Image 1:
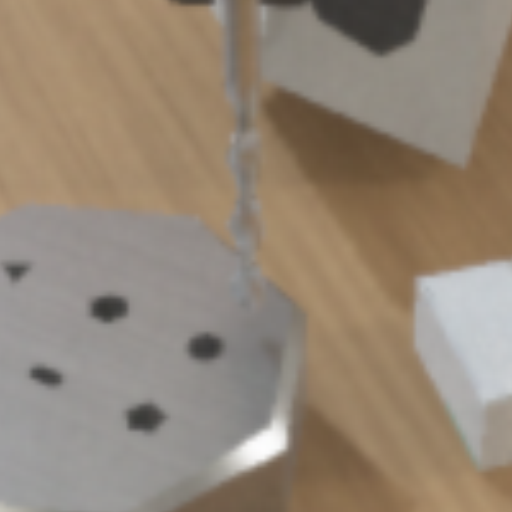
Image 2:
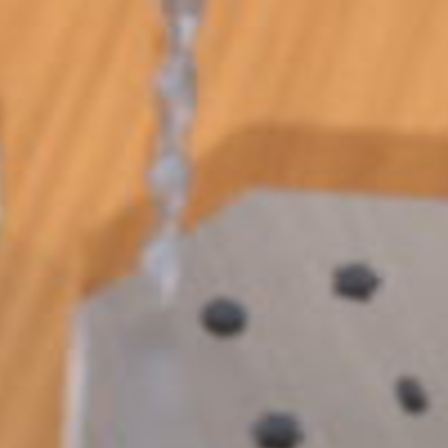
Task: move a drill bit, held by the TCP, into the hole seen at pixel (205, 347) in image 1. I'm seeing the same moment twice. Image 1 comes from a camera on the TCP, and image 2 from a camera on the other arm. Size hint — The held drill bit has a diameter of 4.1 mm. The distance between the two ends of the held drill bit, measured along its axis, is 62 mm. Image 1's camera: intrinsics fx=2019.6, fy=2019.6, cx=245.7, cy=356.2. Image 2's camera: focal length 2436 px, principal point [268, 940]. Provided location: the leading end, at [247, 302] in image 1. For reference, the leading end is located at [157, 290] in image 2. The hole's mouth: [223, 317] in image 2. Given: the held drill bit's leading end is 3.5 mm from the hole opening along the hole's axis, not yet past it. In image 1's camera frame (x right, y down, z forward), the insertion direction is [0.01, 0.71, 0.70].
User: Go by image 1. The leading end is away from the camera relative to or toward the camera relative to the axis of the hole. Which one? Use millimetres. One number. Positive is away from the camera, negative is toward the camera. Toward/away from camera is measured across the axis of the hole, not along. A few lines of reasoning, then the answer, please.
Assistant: Image 1: leading end at [247, 302], hole at [205, 347]
Image 2: leading end at [157, 290], hole at [223, 317]
Let g be the gap along the axis, d the offset away from image 1's camera, and s the offset to the right in image 1
s ≈ 5.1 mm
In image 1 it looks 5.1 mm out along the axis: 0.72 g + 0.7 d - 0.01 s = 5.1
In image 2 it looks 1.9 mm out along the axis: 0.62 g - 0.65 d + 0.43 s = 1.9
Solving: g = 3.5 mm, d = 3.8 mm
Answer: 3.8
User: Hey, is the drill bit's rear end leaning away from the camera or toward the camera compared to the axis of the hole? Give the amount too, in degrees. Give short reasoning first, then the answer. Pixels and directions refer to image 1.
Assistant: If it were straight, the drill bit would be seen about 47° from end-on
It's seen about 45° from end-on
Its rear end leans 47 - 45 = 2° toward the camera, so its leading end points away from the camera
Answer: Toward, 2°
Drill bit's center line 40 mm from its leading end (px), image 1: [241, 31]
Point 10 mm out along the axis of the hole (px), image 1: [203, 284]
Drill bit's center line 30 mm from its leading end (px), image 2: [176, 40]
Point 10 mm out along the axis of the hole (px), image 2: [229, 246]
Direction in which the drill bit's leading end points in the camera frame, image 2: [-0.09, 0.43, 0.90]
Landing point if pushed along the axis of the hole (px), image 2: [156, 314]
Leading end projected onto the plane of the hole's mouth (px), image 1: [247, 324]
